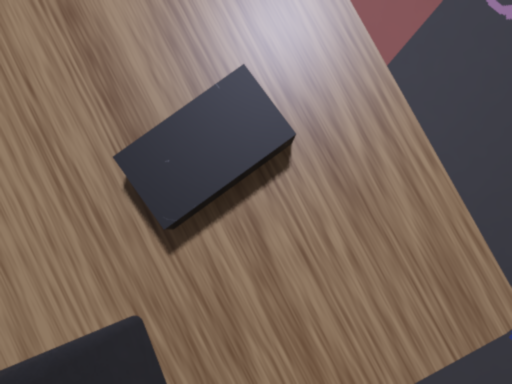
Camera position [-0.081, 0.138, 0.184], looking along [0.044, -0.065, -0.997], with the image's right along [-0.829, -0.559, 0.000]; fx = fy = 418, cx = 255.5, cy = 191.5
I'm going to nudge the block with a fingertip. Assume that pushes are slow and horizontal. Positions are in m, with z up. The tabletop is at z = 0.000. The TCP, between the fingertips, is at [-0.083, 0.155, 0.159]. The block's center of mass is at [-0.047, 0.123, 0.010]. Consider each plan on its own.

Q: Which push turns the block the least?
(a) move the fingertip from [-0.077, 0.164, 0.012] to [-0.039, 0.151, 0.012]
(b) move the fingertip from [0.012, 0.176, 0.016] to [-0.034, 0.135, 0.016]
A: (b)

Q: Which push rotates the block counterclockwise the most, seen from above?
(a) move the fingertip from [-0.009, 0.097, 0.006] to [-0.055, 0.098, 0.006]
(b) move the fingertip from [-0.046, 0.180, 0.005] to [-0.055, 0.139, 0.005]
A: (b)
